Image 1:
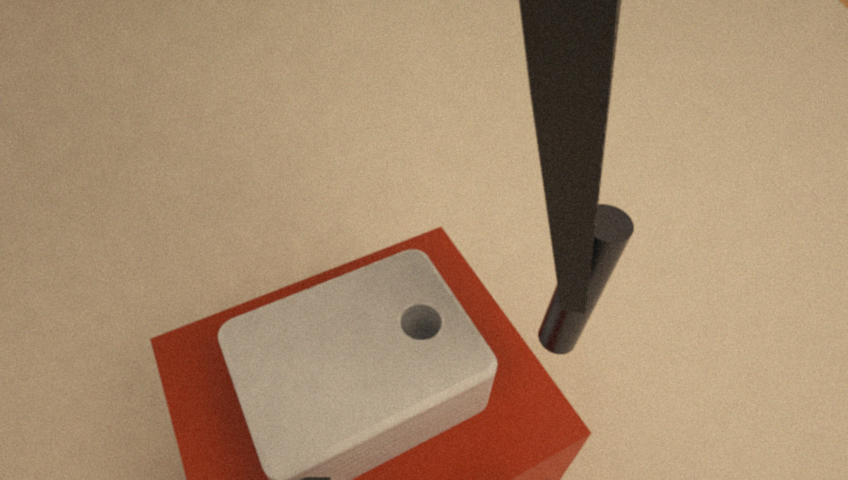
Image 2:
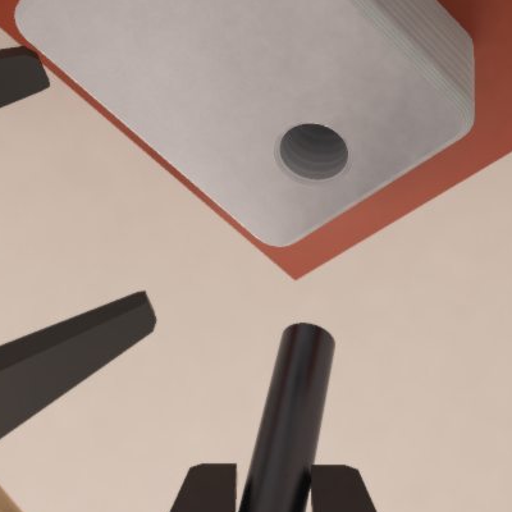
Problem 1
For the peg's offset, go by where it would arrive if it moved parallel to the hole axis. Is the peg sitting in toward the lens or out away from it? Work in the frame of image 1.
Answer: in
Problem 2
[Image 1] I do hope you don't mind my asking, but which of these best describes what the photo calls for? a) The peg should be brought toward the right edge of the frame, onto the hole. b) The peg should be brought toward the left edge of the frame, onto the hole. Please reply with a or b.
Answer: b
